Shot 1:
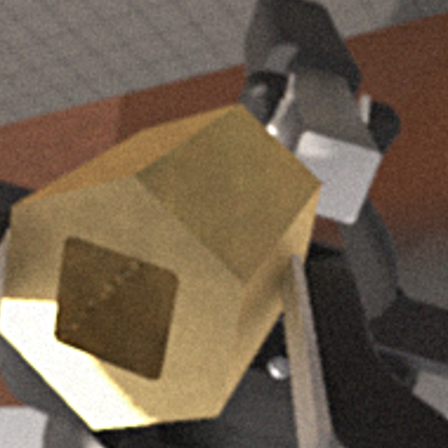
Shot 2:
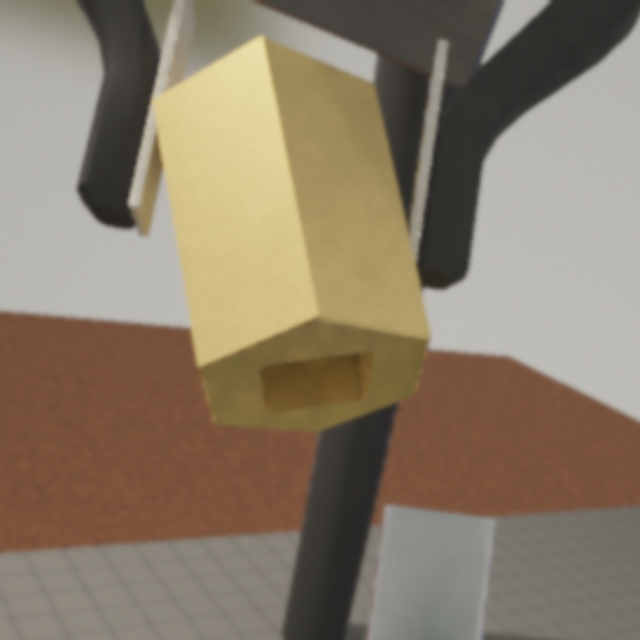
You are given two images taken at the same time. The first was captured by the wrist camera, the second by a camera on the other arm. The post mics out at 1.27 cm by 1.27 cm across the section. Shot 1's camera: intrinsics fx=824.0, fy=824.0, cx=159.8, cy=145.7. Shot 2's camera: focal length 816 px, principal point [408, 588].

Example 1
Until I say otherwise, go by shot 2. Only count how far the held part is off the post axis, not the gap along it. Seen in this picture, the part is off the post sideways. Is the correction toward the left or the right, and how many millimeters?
Toward the right, 17 mm
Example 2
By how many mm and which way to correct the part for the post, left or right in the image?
17 mm right
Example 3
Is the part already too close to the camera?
Yes
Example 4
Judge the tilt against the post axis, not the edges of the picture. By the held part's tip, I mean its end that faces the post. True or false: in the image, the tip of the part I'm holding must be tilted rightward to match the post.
False
